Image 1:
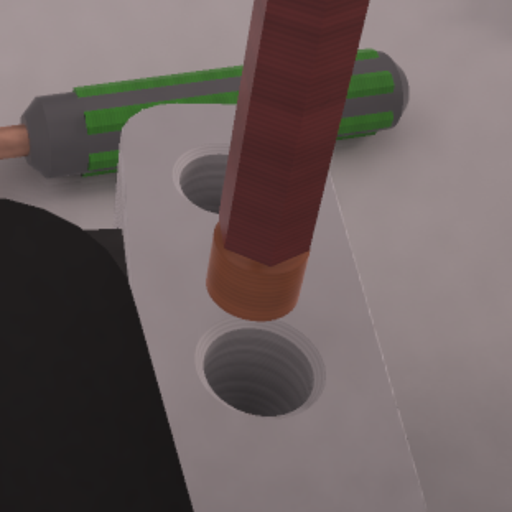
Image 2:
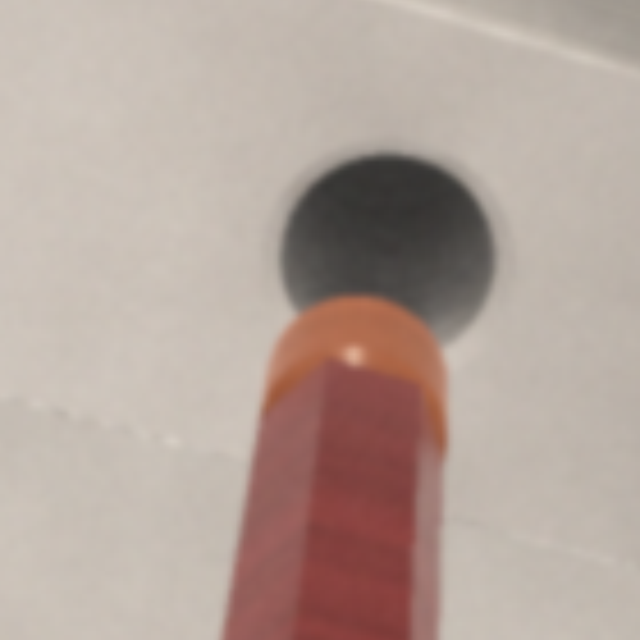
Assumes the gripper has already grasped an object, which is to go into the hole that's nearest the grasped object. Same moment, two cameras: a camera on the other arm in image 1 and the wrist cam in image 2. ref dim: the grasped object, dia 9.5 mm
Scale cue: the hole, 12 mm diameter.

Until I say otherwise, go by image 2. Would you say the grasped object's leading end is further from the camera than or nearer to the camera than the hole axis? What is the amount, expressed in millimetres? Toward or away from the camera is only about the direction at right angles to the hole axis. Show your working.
Image 2: leading end at (358, 377), hole at (387, 268)
Image 1: leading end at (250, 293), hole at (259, 364)
Let g be the gap along the axis, d the offset away from image 2's camera, and s the offset to the right in image 2
s ≈ -1.5 mm
In image 2 it looks 5.5 mm out along the axis: 0.35 g + 0.94 d + 0.01 s = 5.5
In image 1 it looks 6.8 mm out along the axis: 0.64 g - 0.42 d - 0.64 s = 6.8
Solving: g = 10.4 mm, d = 2.0 mm
=> 2.0 mm further
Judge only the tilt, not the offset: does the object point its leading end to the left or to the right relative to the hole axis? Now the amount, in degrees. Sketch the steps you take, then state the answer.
Leading end at (358, 377)
20 mm back along its center line: (341, 547)
If it were straight, that would be at (352, 552)
The difference has a component of 10.7 px to the left
At about 21.77 px/mm, that's 10.7 / 21.77 = 0.5 mm
Its rear end leans asin(0.5 / 20) = 1° that way, so its leading end points to the right
=> 1° right
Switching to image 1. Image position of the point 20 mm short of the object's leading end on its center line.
(280, 144)
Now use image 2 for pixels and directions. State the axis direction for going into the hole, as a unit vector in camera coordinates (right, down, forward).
[0.01, -0.59, 0.80]
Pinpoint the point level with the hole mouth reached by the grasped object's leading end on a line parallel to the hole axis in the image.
(360, 302)
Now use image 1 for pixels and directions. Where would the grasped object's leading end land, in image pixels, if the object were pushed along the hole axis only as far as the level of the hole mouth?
(237, 357)
